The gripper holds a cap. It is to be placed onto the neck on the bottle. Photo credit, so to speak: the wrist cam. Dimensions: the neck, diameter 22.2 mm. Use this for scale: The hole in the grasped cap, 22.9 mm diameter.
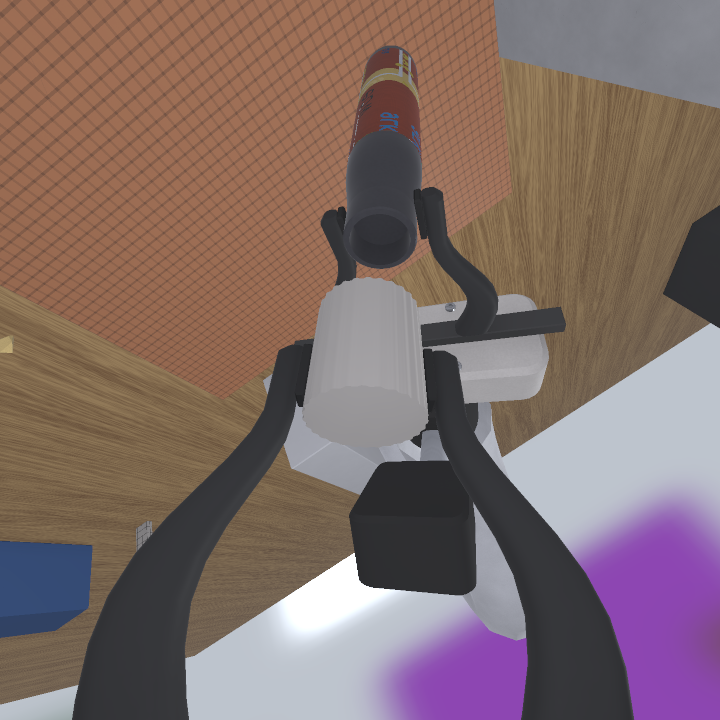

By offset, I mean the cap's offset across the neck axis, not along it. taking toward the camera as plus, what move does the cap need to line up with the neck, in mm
+5.3 mm
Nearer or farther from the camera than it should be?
farther
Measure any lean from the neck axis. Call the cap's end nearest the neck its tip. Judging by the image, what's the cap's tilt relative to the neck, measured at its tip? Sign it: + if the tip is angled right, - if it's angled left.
-1.6°
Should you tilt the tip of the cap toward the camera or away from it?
toward
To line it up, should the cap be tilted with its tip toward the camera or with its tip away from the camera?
Tilt it 4.8° with its tip toward the camera.
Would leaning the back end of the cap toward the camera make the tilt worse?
Yes
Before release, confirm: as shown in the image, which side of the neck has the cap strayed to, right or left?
Left
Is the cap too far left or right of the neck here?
left
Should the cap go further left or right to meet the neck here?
right
